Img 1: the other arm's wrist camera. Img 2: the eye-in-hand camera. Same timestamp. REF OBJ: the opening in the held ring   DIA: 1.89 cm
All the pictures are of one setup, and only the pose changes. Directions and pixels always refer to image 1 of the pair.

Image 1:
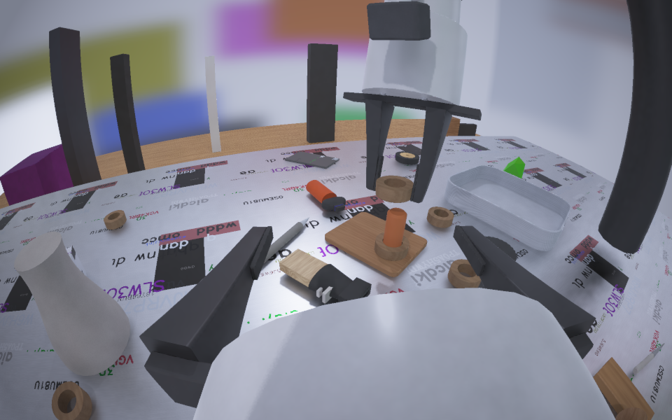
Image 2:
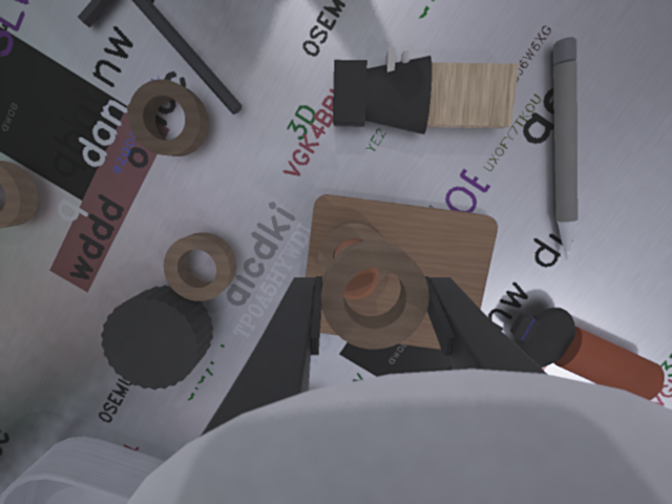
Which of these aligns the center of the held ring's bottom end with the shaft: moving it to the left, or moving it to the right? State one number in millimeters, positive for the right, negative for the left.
5.4
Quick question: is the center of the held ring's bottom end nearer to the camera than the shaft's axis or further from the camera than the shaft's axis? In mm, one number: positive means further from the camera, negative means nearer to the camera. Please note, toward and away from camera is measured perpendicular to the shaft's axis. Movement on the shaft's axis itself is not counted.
1.1

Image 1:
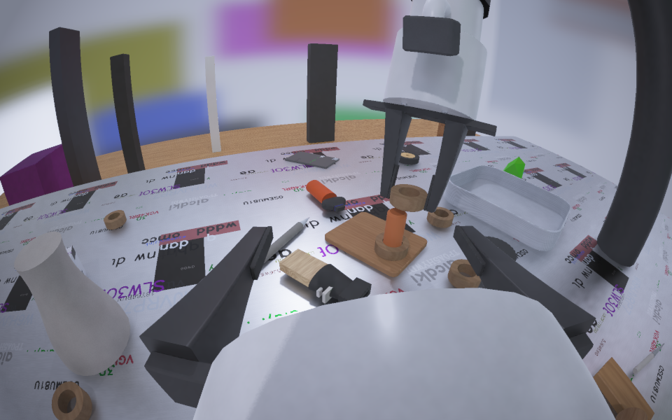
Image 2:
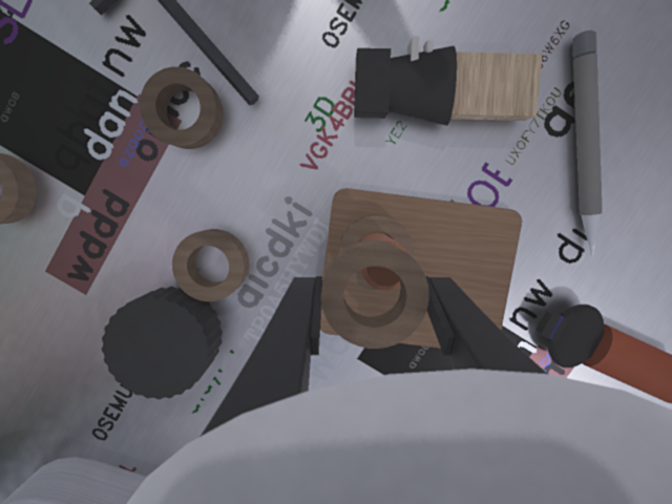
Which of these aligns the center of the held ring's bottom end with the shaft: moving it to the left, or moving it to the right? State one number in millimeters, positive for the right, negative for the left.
-7.3
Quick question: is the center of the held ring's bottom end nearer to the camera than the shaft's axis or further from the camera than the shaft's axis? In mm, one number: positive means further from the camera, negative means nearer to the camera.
3.9
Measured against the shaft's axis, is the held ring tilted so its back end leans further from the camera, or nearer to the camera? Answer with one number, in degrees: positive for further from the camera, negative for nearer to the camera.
0

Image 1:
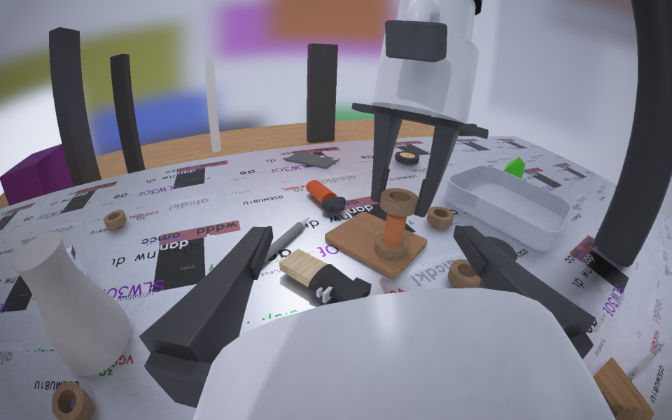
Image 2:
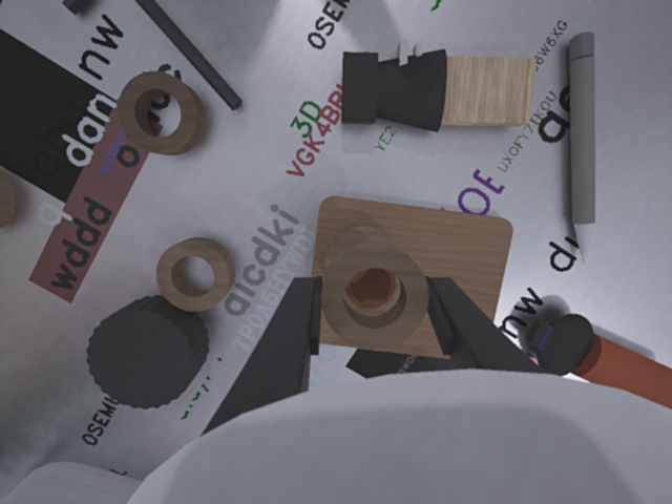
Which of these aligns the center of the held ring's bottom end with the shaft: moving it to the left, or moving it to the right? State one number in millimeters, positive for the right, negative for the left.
0.0
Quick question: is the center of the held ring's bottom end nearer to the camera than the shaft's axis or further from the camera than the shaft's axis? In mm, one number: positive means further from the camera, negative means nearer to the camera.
0.0
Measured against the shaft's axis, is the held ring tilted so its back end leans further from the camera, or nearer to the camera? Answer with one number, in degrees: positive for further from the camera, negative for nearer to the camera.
0

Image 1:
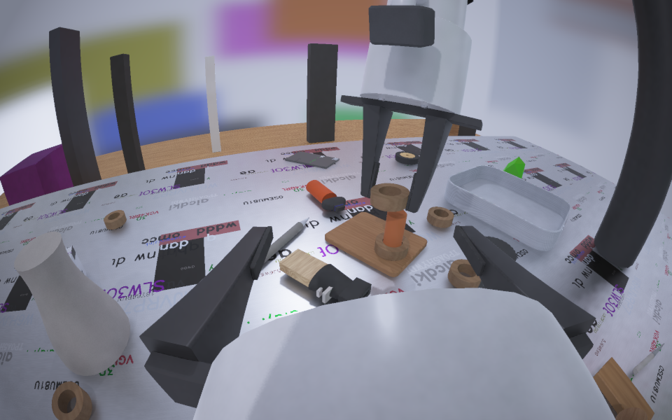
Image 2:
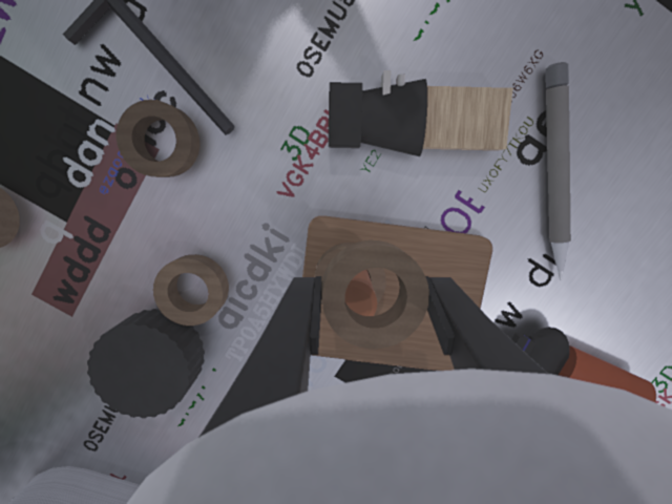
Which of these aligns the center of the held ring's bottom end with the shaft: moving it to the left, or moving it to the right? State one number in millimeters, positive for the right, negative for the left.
8.2
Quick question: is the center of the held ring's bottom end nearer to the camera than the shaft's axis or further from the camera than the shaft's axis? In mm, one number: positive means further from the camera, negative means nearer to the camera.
-7.4
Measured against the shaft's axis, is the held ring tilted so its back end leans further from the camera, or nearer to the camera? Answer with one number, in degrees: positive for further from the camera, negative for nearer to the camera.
0

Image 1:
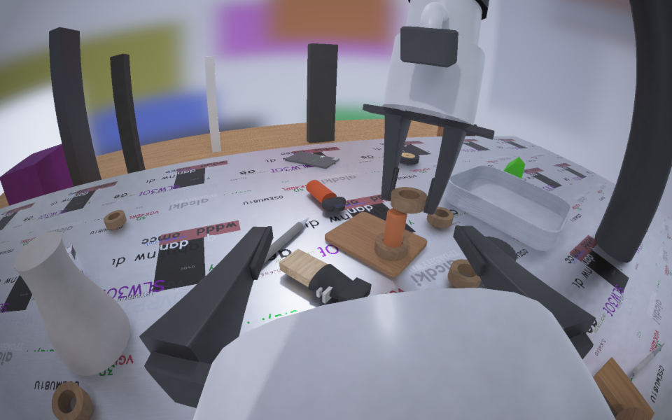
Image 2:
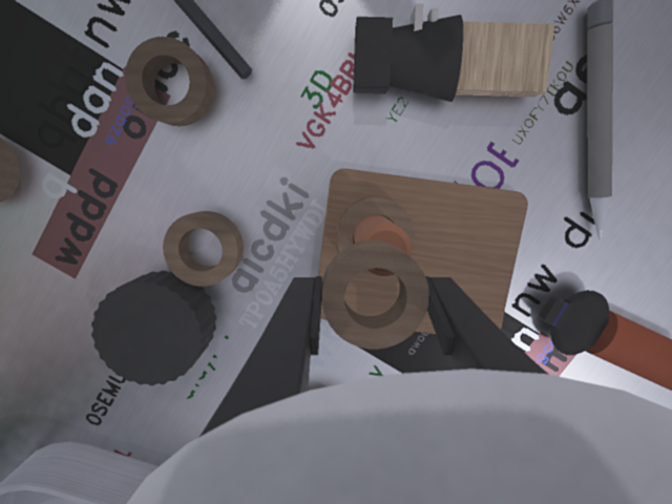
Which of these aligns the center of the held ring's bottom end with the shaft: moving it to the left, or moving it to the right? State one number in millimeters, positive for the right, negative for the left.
-8.2
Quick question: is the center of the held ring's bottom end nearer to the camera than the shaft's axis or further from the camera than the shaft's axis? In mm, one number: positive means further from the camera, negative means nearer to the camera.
9.9
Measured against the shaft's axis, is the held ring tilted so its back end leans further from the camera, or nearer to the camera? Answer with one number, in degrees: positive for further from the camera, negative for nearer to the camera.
1

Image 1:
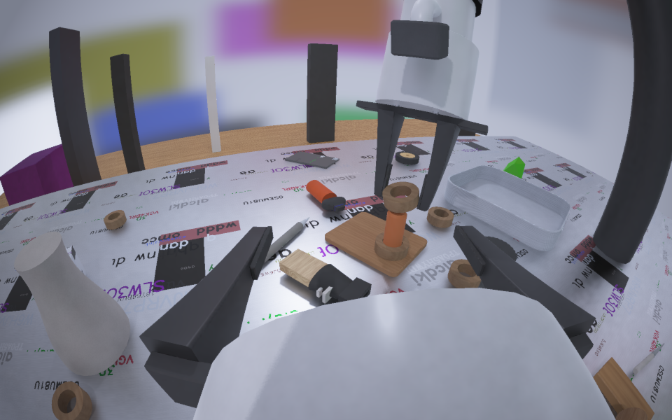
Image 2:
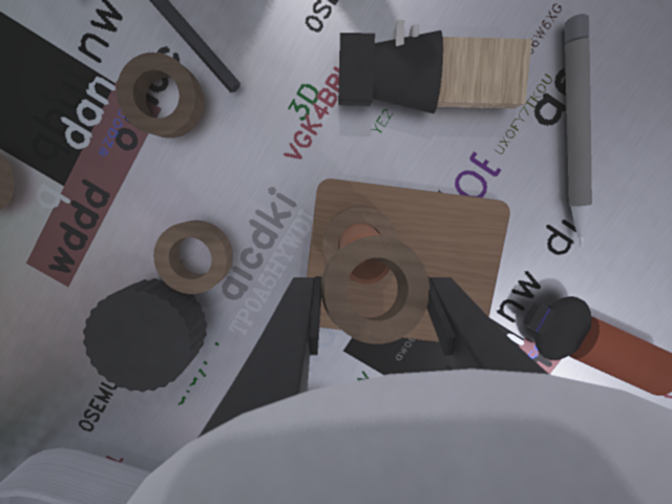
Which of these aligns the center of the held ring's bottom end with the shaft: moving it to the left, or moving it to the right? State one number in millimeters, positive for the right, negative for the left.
-2.1
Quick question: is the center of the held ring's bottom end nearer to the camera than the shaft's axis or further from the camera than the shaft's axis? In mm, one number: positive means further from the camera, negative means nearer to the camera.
8.0
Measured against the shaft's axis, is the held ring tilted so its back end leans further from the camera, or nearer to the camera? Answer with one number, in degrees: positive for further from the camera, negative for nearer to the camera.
-11
